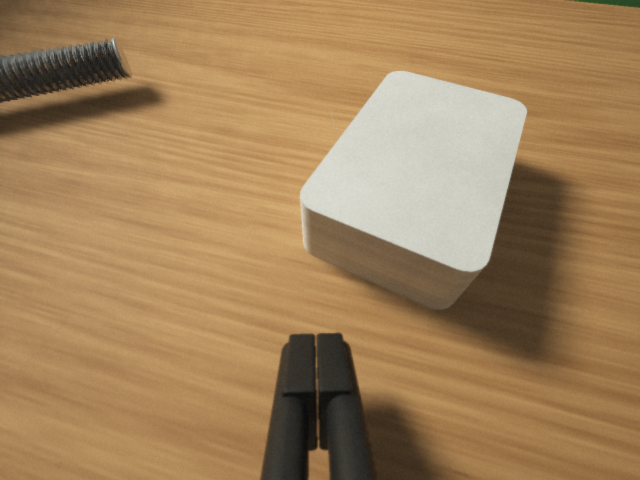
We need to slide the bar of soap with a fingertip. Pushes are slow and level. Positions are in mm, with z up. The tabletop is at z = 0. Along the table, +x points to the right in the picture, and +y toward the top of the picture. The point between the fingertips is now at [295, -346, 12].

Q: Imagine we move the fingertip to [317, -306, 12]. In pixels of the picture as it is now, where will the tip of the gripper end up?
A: [382, 239]

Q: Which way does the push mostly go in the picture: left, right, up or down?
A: up

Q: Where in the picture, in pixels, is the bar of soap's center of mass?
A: [416, 173]

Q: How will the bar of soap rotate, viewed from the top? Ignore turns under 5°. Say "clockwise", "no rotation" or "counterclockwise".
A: no rotation
